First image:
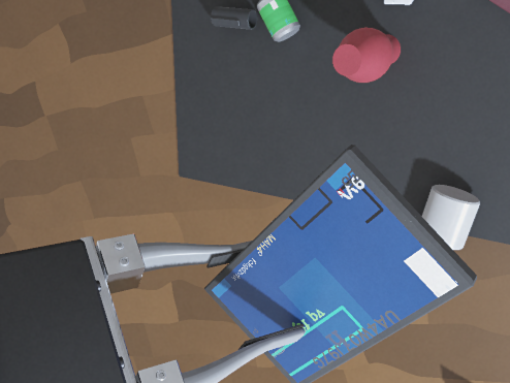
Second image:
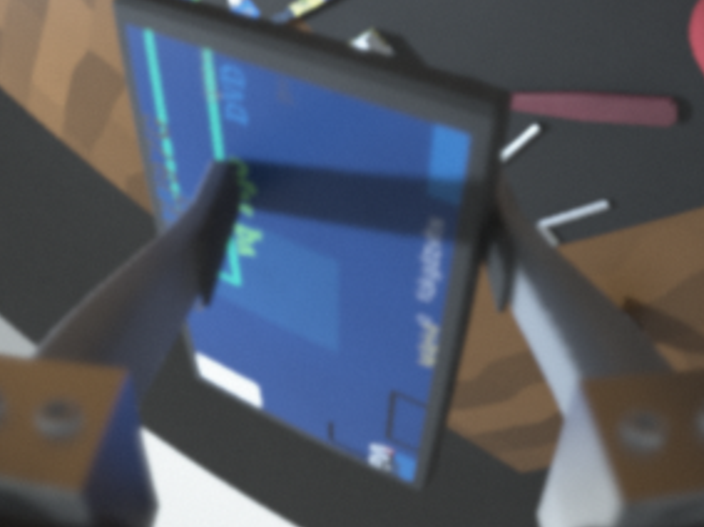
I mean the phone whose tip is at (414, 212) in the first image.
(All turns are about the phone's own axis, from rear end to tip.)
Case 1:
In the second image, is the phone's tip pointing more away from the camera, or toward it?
away

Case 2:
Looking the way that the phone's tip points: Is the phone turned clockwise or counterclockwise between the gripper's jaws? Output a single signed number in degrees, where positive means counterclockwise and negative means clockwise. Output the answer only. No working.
-28

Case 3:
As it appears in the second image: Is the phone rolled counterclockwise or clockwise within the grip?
clockwise

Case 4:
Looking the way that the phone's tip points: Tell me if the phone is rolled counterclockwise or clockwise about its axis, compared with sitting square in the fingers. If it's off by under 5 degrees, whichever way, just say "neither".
clockwise
